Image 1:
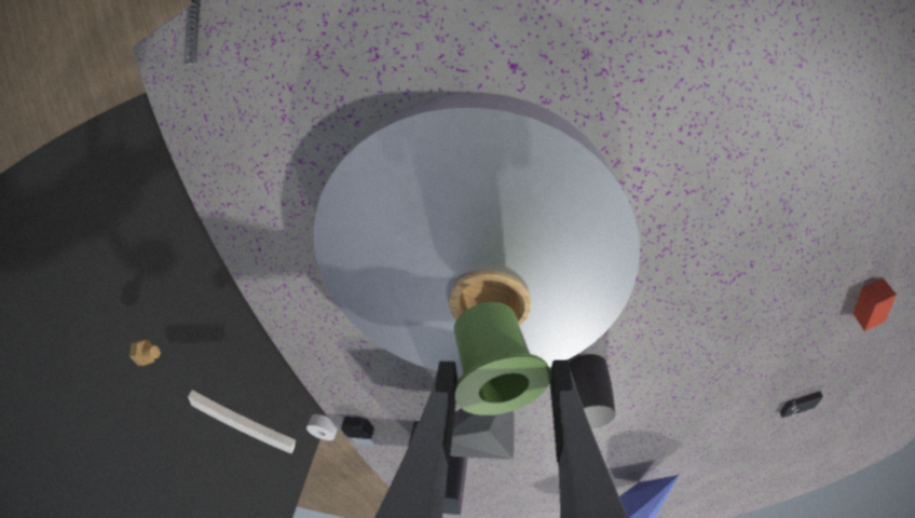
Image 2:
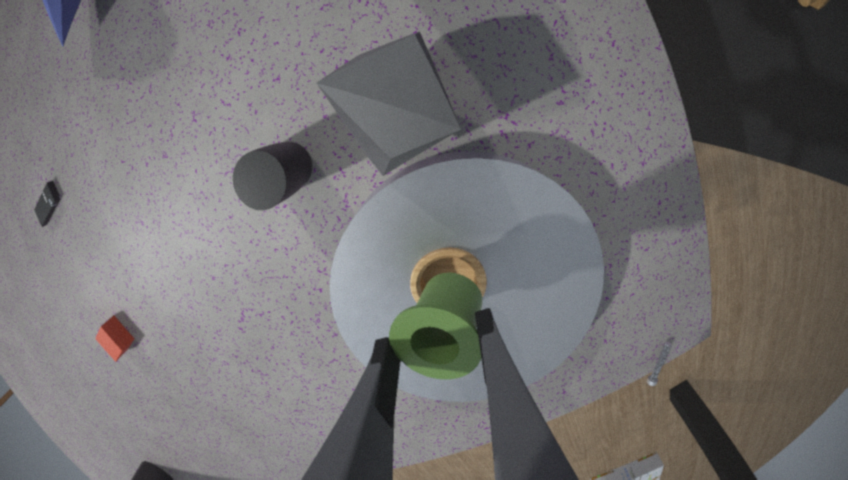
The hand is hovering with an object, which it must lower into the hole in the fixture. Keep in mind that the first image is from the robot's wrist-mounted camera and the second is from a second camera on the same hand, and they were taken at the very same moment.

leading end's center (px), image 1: [485, 325]
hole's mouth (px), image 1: [489, 307]
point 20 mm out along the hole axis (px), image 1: [486, 340]
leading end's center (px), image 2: [453, 298]
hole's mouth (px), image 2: [448, 285]
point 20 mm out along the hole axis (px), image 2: [451, 307]
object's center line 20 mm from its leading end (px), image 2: [442, 325]
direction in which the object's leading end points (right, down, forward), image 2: [0.28, -0.42, 0.86]
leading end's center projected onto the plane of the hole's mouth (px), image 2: [451, 285]
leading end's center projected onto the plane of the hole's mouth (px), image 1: [487, 306]
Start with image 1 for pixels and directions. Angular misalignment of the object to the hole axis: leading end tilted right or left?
left
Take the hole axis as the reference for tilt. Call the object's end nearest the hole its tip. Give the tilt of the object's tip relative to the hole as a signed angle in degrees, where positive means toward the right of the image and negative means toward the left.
-16°
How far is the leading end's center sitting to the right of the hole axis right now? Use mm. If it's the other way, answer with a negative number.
-1.2
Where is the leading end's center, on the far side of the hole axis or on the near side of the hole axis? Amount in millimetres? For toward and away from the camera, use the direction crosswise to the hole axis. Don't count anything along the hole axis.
0.5 mm to the near side
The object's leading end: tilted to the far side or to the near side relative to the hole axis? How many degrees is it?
0°
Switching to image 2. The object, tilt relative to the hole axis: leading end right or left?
right
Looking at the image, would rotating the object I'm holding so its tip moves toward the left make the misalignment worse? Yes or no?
No
